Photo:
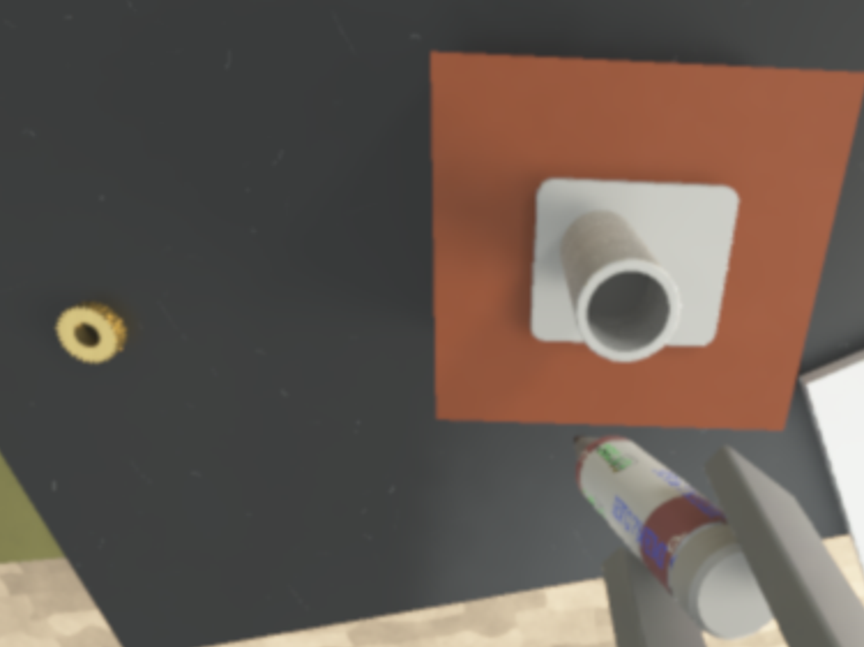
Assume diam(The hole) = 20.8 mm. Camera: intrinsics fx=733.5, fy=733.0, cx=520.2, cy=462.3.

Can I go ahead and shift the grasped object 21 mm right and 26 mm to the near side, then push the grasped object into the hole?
Not yet. Tilt the grasped object's rear end 14 deg left and 8 deg to the far side, pivoting on its leading end. Then make that move, and push it straight in.
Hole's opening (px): [628, 312]
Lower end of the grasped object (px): [576, 439]
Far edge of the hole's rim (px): [638, 350]
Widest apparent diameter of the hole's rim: 86 px
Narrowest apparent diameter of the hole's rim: 79 px
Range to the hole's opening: 18.7 cm
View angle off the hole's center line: 19 deg
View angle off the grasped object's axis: 22 deg
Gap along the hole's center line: 7 mm
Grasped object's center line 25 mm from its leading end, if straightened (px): [585, 488]
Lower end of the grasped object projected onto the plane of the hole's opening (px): [574, 426]
